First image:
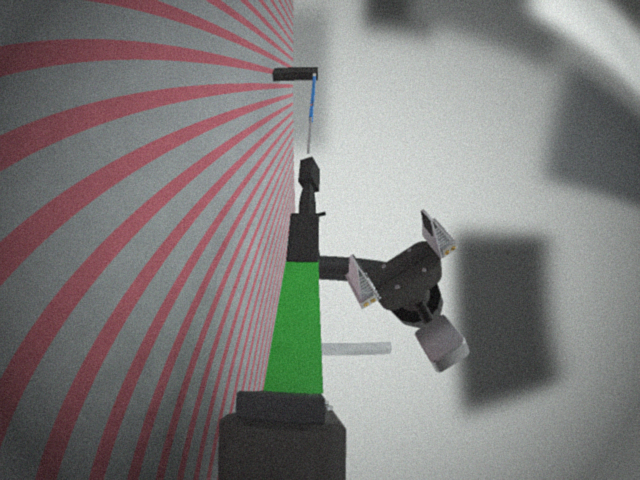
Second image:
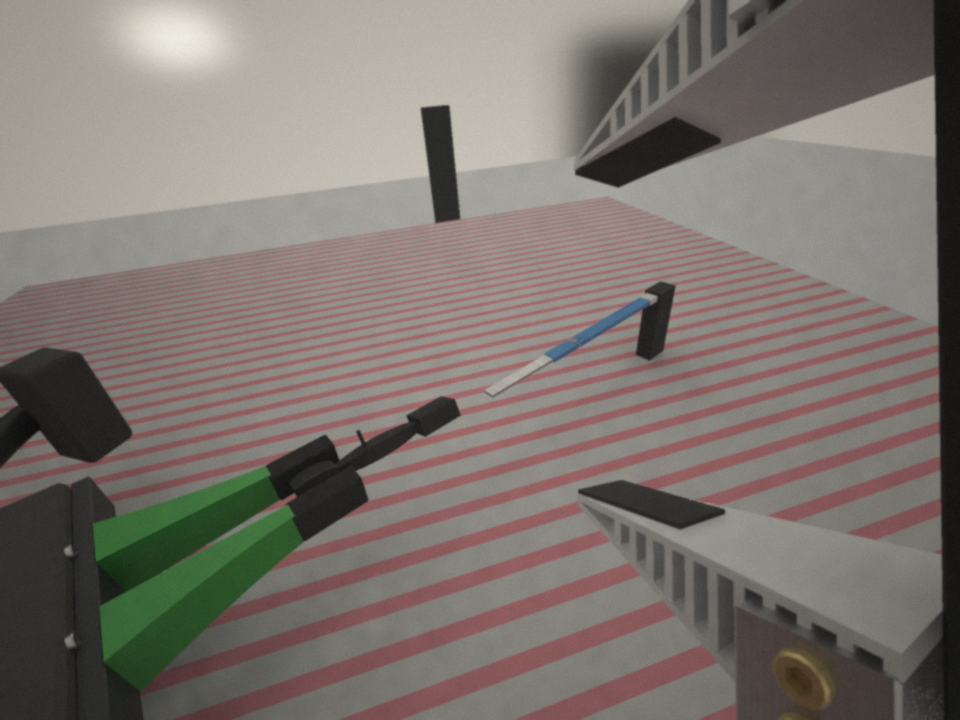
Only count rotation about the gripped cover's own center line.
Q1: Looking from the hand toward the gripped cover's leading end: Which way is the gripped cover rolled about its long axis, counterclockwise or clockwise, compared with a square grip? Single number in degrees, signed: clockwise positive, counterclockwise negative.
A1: -23
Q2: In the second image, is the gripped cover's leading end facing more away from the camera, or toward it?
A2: Away
